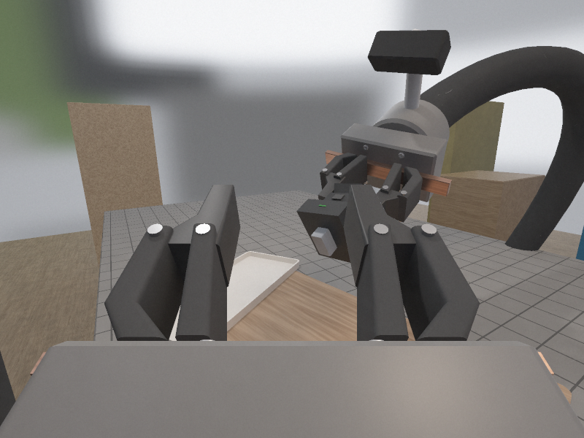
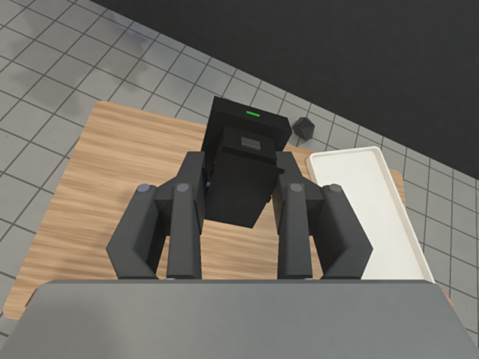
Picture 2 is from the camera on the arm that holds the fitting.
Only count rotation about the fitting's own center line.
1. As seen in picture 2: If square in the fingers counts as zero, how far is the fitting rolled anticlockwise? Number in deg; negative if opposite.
-17

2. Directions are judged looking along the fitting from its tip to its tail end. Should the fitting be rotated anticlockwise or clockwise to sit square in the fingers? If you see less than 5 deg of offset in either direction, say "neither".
clockwise

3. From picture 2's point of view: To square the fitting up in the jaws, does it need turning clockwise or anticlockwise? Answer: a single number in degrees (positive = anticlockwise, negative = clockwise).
17

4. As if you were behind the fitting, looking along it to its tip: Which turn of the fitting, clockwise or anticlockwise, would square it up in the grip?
anticlockwise
